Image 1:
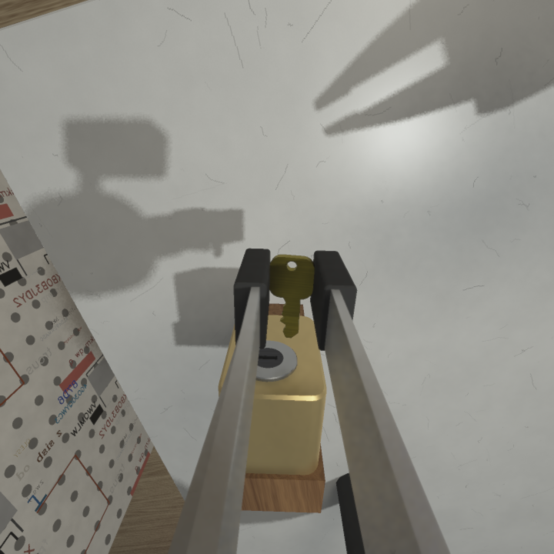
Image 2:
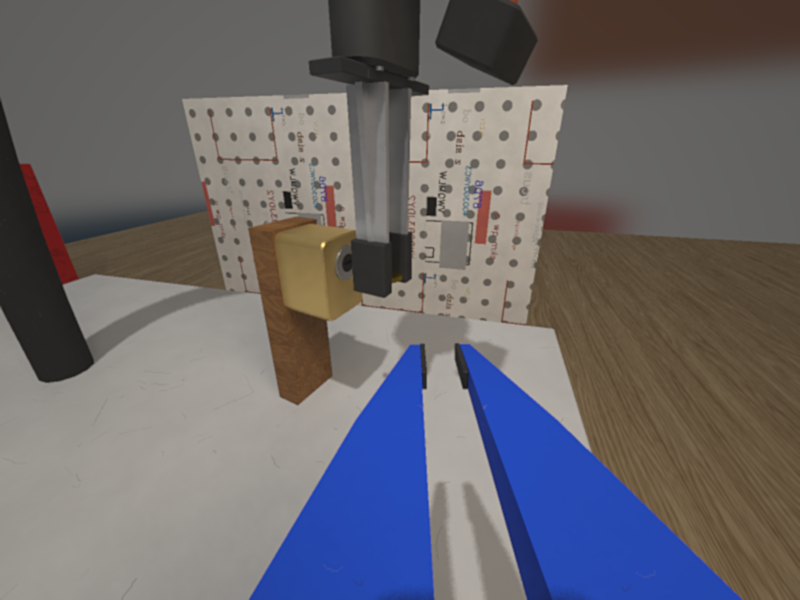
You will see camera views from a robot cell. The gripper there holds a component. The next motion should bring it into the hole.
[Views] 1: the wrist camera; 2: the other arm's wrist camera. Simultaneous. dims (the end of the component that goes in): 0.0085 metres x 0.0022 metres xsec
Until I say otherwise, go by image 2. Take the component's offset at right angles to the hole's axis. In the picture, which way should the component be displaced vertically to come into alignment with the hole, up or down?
Up

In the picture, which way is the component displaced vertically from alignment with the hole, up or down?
Down

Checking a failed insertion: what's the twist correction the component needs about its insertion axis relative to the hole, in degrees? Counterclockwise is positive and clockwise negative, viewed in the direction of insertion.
8°

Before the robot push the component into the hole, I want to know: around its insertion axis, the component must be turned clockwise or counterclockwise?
Counterclockwise

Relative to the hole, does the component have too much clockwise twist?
Yes.

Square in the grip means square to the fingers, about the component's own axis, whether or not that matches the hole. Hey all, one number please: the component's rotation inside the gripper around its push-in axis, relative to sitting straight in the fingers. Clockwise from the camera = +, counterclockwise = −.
8°

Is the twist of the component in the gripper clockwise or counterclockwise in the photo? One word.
clockwise

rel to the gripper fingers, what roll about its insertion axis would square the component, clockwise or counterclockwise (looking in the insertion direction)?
counterclockwise

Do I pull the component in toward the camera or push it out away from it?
Push it out away from the camera, 8 mm.

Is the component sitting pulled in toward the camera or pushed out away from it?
Pulled in toward the camera, 8 mm.
